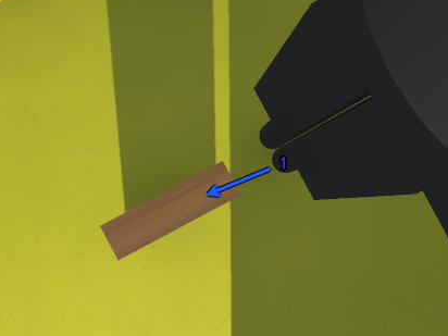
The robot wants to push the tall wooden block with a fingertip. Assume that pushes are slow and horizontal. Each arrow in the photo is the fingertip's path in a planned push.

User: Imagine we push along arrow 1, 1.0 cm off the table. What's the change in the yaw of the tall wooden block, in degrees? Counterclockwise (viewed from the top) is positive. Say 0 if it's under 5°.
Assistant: 0
